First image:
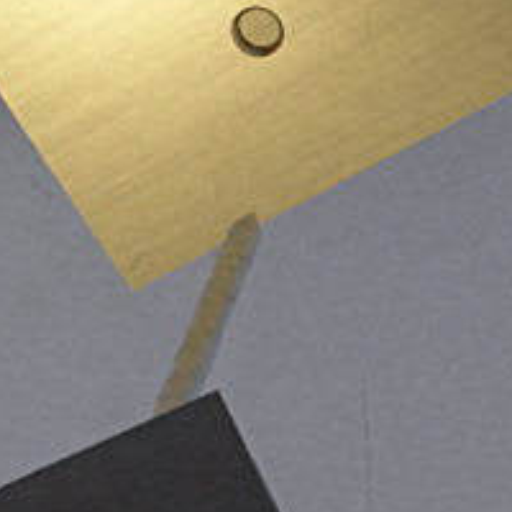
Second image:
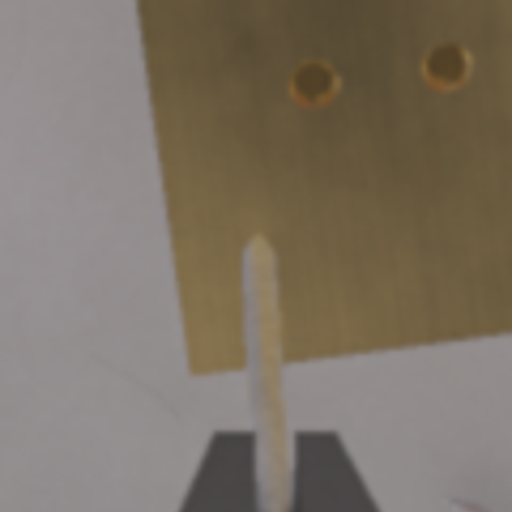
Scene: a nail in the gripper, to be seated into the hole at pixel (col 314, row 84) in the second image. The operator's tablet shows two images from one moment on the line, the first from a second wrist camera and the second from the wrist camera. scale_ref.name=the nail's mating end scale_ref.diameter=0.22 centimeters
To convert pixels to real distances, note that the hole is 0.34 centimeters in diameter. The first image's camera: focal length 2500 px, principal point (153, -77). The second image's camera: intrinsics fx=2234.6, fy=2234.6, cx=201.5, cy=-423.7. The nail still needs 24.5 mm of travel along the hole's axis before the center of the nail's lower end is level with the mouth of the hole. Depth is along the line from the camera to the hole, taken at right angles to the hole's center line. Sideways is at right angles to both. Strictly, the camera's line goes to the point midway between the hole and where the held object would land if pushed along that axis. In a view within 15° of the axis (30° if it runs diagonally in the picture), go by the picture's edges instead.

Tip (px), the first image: (253, 213)
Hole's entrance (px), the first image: (257, 31)
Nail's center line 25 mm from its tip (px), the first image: (183, 386)
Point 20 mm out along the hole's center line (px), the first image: (205, 127)
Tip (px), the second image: (257, 236)
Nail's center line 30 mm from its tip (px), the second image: (270, 464)
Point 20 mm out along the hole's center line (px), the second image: (331, 183)
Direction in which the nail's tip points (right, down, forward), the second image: [0.00, -0.15, 0.99]
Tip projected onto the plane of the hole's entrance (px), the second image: (246, 108)
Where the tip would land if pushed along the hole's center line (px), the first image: (311, 86)

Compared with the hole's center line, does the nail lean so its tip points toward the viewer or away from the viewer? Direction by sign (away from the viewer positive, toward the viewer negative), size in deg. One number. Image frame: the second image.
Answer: -1

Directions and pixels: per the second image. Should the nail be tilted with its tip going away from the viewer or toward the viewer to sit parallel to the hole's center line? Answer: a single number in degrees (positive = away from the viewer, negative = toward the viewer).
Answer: 1

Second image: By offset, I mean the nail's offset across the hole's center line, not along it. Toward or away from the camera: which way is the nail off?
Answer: Away from the camera

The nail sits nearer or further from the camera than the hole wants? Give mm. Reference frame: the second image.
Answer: Further, 1.3 mm.

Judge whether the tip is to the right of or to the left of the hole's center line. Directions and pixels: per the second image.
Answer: Left

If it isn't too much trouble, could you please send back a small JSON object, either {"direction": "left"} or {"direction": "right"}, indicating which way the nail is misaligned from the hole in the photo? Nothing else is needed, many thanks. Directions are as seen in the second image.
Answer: {"direction": "left"}

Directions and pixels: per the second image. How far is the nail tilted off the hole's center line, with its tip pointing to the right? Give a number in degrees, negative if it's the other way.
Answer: 1

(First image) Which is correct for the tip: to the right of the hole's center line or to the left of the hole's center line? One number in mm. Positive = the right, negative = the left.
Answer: 5.6

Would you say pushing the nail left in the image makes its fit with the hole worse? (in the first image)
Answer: No
